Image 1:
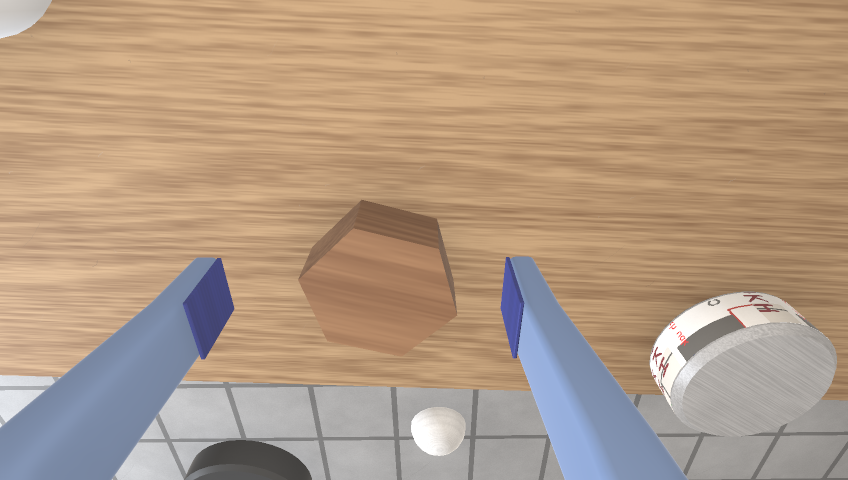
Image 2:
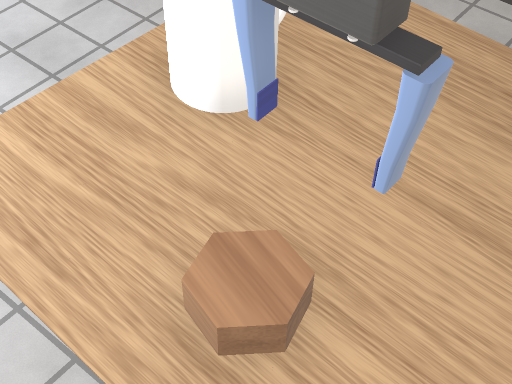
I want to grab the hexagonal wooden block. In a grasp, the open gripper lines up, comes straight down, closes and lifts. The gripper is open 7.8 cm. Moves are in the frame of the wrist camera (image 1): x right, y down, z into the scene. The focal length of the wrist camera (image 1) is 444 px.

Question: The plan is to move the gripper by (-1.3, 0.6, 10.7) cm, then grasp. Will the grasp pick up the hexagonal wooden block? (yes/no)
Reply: no
